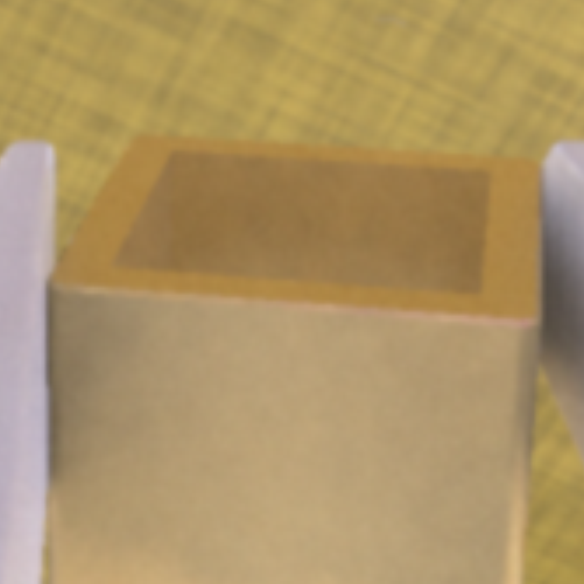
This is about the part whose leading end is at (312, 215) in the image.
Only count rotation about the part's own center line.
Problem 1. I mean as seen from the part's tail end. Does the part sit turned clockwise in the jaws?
No

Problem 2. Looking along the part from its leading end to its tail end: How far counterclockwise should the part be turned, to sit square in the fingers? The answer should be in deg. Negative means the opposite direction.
11

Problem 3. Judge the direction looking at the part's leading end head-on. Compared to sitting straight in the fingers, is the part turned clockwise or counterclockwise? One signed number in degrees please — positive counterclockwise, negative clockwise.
-11

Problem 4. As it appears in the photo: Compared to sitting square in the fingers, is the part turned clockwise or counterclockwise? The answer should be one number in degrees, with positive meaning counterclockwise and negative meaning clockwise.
-11
